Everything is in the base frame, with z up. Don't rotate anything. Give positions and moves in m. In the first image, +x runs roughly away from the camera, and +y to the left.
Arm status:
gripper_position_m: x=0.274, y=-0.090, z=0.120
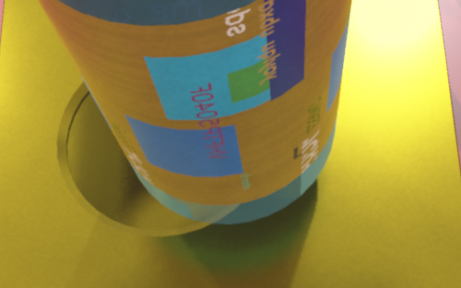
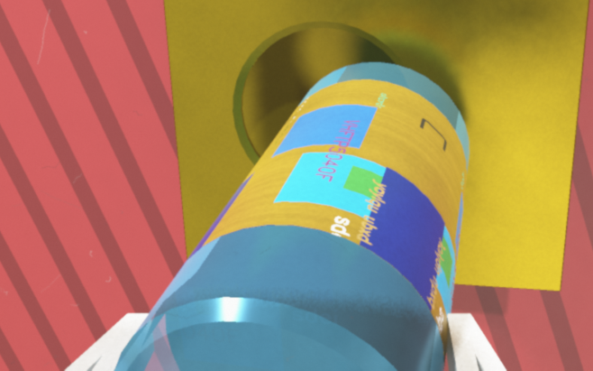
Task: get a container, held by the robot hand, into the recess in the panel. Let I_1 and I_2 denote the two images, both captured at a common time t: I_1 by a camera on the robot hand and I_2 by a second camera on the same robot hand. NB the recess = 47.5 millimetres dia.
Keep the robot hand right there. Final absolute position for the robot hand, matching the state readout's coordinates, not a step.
x=0.274, y=-0.090, z=0.120
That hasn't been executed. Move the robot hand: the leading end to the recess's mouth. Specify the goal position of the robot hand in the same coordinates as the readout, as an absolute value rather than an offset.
x=0.278, y=-0.074, z=0.112
